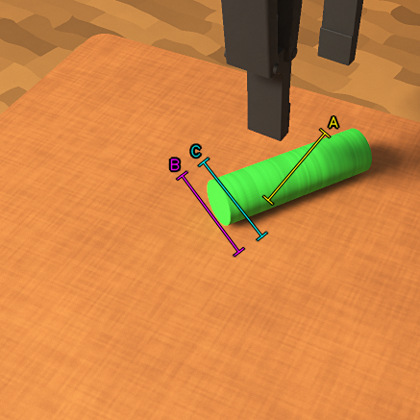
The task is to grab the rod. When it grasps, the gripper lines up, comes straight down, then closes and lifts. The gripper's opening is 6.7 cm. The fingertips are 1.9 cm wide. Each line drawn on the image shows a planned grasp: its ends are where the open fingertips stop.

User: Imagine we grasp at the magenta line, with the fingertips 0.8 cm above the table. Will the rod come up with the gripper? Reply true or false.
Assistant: true
